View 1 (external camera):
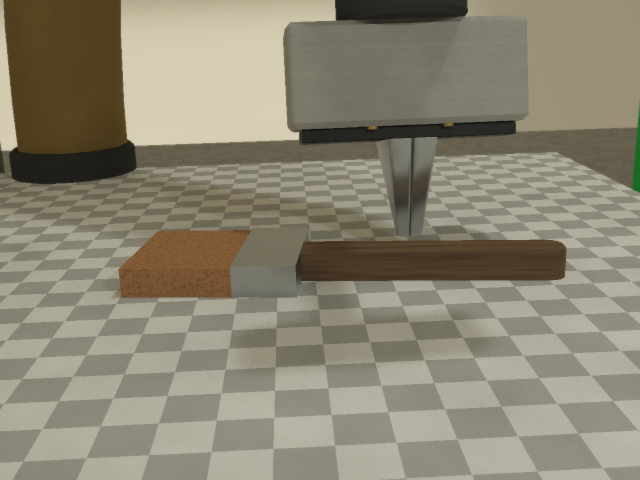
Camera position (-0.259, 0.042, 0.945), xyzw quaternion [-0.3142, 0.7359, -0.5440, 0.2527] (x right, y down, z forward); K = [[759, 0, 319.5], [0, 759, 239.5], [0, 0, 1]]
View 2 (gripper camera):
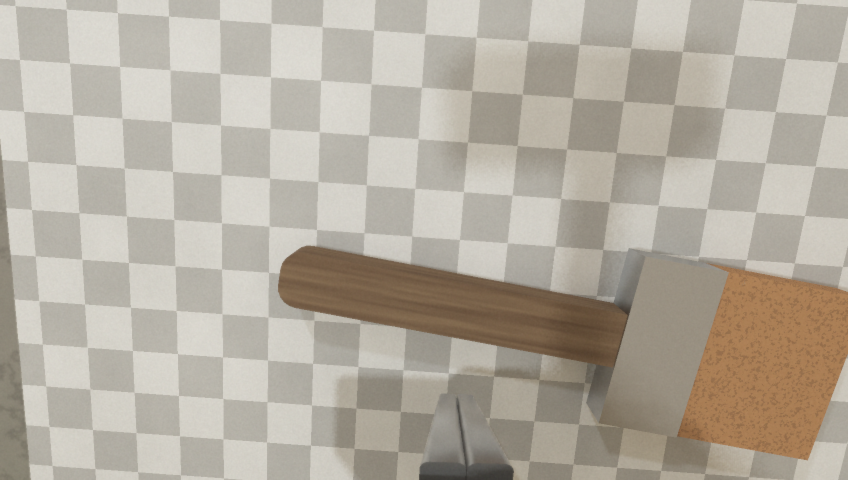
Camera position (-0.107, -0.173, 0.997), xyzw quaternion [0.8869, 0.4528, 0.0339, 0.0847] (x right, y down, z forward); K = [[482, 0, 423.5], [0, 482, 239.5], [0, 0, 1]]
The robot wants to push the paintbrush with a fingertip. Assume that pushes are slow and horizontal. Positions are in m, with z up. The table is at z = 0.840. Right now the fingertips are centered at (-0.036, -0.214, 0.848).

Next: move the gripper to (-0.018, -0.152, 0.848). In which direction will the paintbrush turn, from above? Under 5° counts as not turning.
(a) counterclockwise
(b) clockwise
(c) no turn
c

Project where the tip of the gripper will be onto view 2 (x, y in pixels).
(644, 338)
